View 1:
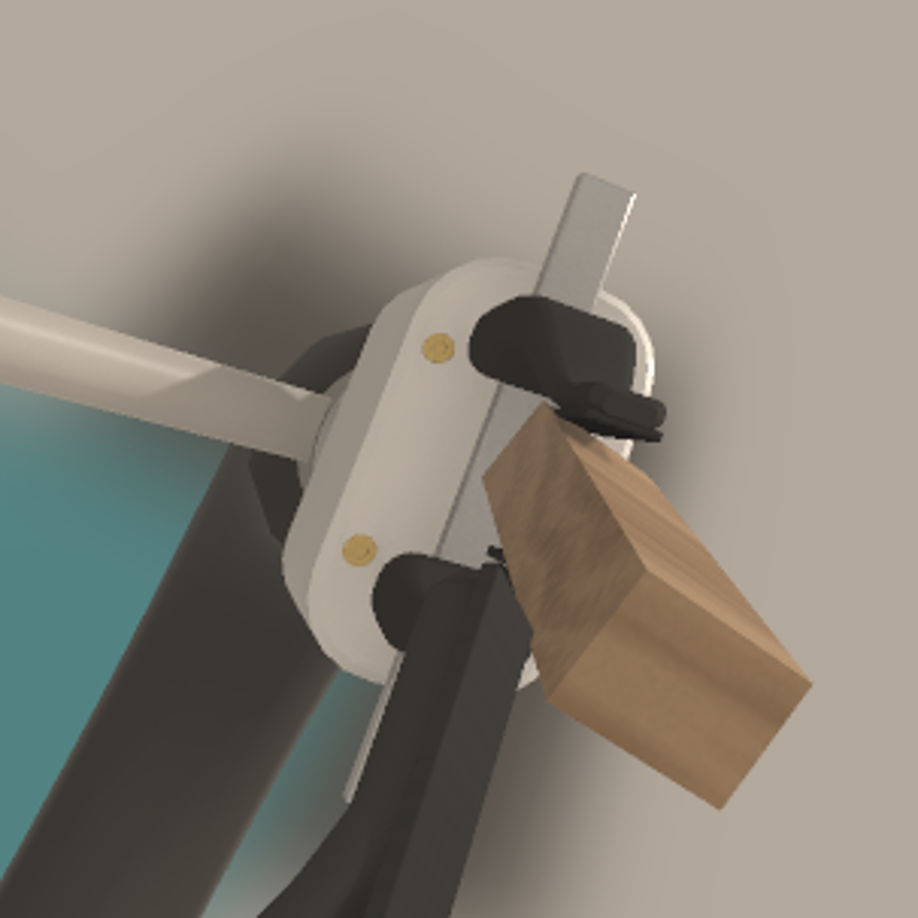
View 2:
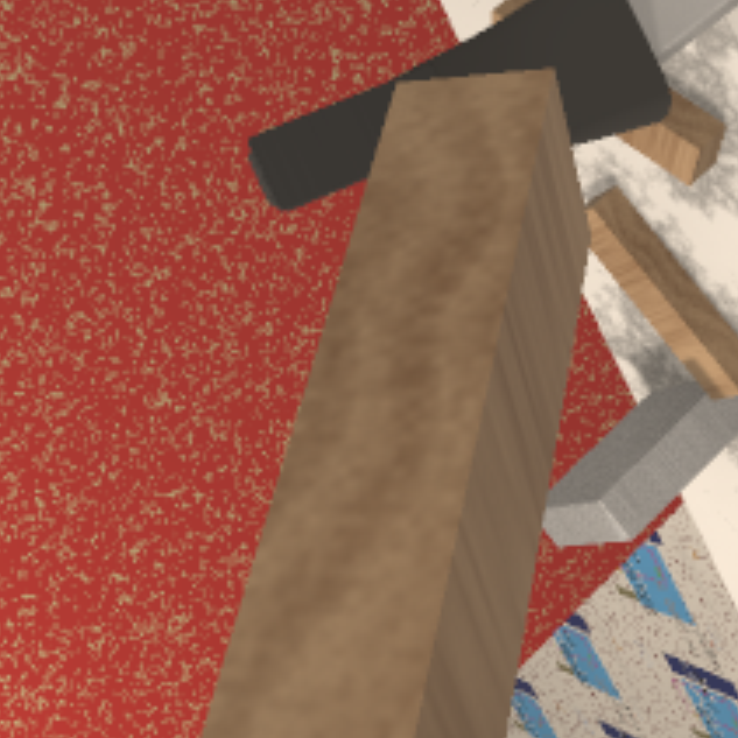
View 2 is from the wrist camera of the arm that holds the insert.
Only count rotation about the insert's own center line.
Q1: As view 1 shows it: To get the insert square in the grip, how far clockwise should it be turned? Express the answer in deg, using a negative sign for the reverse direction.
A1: -17.1

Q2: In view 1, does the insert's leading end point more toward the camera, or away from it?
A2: Toward

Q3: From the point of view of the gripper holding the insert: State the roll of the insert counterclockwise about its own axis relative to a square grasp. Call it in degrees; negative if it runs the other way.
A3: +17.1
